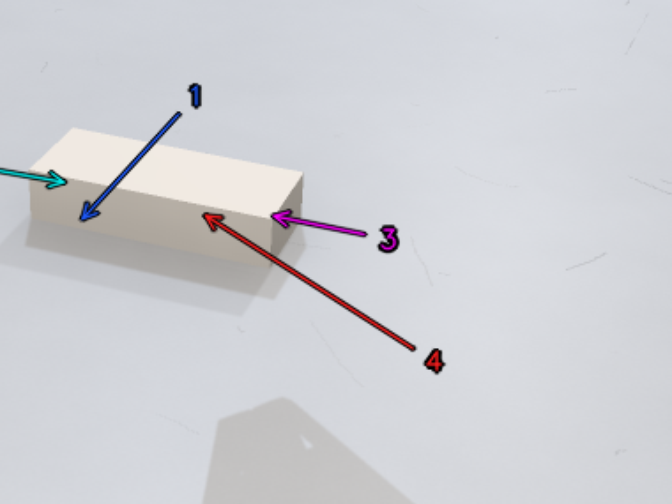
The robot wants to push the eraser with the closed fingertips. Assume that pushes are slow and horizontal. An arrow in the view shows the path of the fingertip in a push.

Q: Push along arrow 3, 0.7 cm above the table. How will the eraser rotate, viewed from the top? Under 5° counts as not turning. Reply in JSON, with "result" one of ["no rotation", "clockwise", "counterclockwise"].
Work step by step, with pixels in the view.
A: The push goes from (364, 234) to (274, 216).
In the view, it goes mostly left.
The center of mass is at (167, 195).
The push's line passes through the center of mass.
Pushing left, through the center of mass, slides it with almost no turn.
Answer: {"result": "no rotation"}
